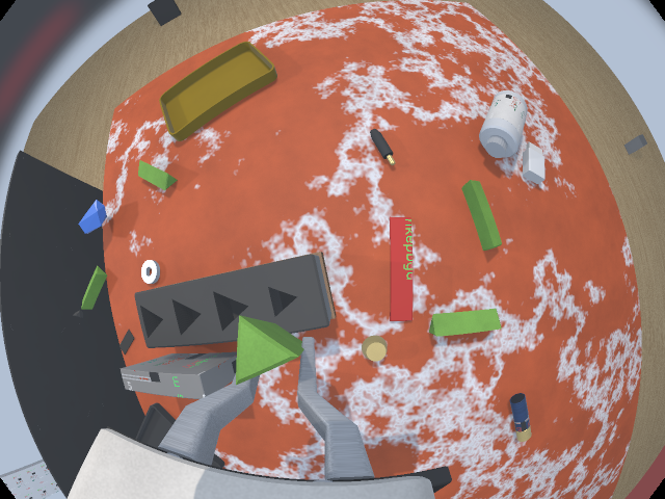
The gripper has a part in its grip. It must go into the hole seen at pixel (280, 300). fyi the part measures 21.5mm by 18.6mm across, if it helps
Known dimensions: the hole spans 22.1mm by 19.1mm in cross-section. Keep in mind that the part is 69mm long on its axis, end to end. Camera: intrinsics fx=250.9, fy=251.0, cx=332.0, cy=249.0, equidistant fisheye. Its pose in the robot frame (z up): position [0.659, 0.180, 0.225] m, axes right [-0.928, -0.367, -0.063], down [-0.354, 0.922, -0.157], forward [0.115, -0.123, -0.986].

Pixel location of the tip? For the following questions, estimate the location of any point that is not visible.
(285,343)
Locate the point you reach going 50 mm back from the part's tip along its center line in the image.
(268,349)
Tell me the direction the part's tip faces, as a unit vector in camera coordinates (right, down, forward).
[-0.06, 0.32, 0.95]
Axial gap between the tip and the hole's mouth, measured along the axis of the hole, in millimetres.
Can't tell exactly from this far: probably 34 to 52 mm. A closer look would help.
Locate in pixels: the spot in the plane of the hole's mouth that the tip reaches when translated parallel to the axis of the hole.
(297,326)
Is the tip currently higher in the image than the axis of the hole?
No
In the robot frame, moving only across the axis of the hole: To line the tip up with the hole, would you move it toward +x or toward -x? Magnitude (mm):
+x, 18 mm
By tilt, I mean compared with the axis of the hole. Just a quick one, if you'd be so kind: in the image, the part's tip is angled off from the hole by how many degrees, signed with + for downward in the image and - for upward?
+15.9°
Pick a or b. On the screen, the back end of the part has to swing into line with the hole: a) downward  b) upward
a
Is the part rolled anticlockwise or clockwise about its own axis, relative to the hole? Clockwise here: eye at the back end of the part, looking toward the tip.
Clockwise
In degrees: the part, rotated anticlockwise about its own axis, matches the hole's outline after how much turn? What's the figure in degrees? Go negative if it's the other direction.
14.2
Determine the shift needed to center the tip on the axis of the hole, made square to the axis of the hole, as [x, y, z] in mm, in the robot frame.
[17.8, -12.6, 2.3]
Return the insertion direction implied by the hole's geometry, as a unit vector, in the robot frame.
[0.06, -0.09, -0.99]
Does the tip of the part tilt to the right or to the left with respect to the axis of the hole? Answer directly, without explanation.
Left
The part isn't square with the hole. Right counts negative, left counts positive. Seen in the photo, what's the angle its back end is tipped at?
-5.6°
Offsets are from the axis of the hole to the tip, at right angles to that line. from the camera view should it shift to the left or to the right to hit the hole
to the left
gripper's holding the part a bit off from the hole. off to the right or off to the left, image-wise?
to the right
